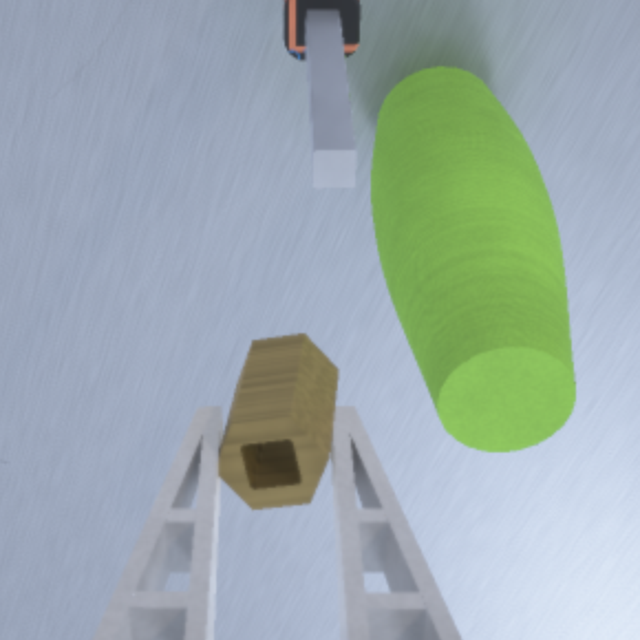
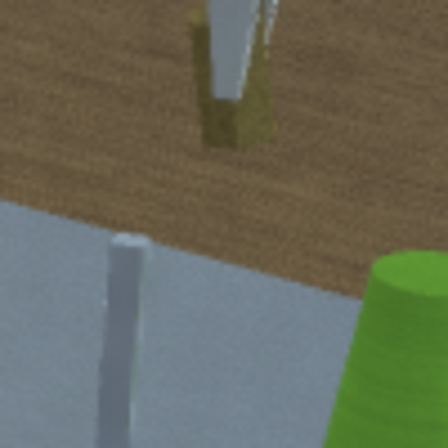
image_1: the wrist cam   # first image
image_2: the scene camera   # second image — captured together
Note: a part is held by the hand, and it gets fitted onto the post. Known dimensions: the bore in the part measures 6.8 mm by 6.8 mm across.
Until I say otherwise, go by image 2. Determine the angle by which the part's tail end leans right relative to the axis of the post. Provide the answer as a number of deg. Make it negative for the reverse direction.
-11
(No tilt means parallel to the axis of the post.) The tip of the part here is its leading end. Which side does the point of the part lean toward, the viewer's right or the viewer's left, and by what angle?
The viewer's right, 11°
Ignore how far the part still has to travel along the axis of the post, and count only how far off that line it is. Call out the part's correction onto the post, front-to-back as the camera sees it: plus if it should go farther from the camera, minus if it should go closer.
+10.8 mm
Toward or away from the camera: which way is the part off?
Toward the camera
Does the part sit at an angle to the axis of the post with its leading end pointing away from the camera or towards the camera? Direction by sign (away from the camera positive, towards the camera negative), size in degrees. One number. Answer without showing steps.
4
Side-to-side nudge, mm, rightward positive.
-17.9 mm
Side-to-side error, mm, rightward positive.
17.9 mm
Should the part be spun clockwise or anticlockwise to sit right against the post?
clockwise
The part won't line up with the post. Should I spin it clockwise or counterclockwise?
Spin it 12° clockwise.
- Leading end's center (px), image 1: (287, 375)
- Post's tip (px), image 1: (334, 169)
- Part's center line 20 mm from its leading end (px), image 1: (273, 450)
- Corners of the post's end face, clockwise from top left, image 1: (313, 150), (356, 149), (355, 187), (312, 188)
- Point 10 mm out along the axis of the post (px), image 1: (337, 203)
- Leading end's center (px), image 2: (238, 136)
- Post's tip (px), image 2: (131, 240)
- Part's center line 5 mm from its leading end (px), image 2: (236, 110)
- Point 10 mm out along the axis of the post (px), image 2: (135, 188)
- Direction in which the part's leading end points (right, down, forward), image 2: [0.16, 0.86, 0.49]
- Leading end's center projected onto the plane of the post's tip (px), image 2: (226, 267)
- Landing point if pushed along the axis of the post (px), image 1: (286, 279)
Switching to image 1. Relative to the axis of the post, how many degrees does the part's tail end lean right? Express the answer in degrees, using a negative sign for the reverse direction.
-5
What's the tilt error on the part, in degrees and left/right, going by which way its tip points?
5° right
